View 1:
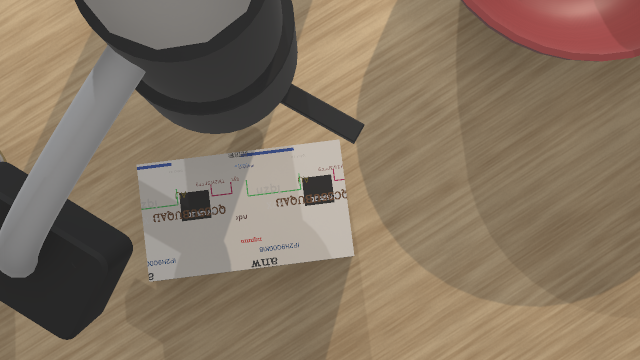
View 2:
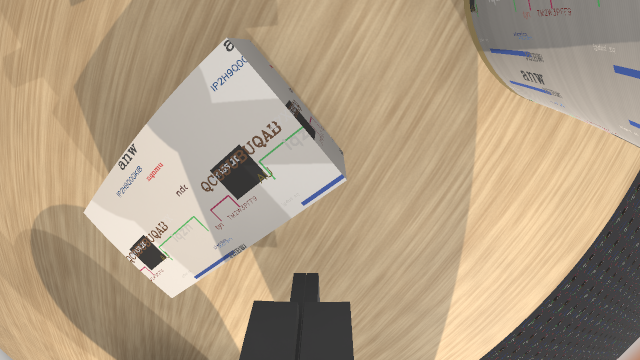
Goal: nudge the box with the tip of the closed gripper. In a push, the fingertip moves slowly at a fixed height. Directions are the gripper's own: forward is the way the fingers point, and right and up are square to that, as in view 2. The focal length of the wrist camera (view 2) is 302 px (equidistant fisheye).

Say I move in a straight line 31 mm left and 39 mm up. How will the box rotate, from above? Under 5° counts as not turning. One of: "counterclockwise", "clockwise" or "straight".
straight
